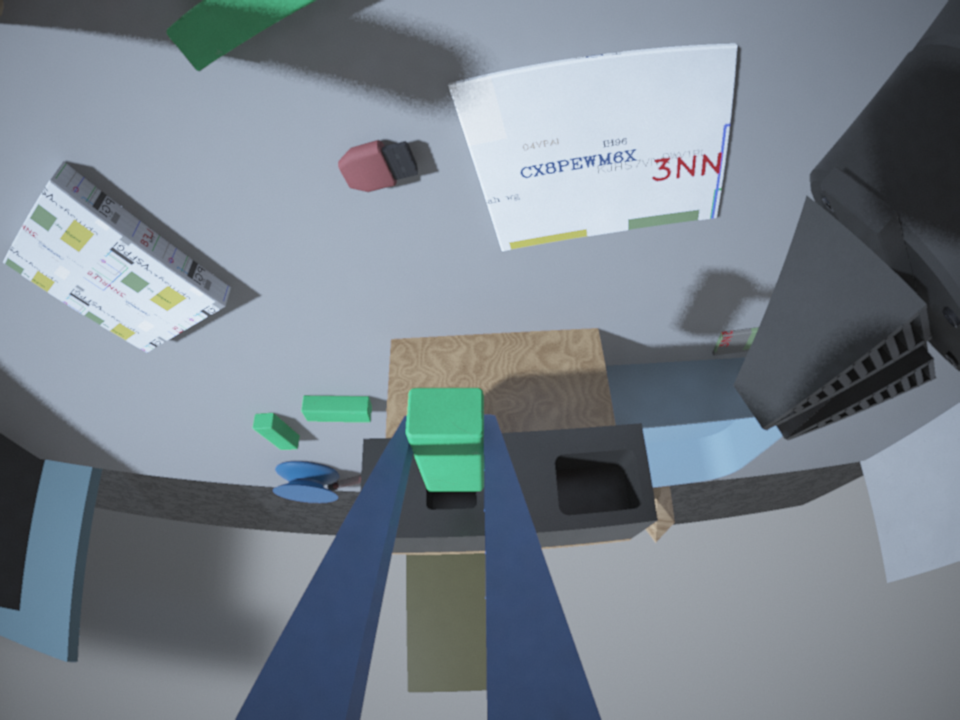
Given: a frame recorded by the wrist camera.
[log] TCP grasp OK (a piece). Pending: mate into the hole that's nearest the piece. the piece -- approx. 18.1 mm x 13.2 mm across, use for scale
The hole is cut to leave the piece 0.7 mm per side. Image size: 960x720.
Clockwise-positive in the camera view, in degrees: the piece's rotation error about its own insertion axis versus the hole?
2°
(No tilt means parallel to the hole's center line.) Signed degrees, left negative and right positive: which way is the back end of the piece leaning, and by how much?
+2°
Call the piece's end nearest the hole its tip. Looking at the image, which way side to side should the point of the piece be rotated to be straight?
Right
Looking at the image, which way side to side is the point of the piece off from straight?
Left
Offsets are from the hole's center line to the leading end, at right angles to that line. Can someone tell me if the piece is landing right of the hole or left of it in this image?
It's landing right of it.
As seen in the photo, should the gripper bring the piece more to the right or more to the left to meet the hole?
It should bring it more to the left.
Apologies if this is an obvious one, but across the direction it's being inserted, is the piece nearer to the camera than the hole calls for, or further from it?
nearer
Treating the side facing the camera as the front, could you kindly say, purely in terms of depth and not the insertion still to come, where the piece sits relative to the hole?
In front of it
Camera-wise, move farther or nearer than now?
Farther
